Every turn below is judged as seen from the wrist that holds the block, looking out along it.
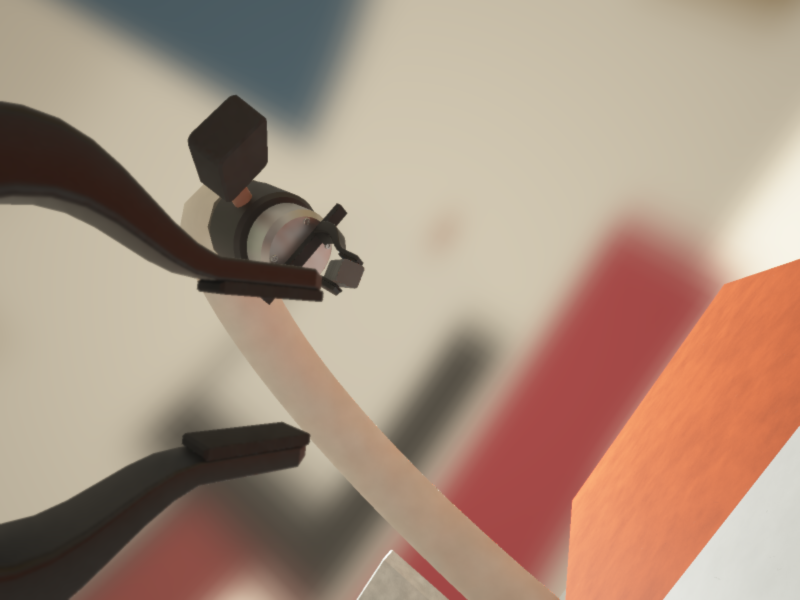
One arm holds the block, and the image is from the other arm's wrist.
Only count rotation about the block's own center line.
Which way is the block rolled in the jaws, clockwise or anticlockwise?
Clockwise
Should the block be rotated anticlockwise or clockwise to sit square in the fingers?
Anticlockwise
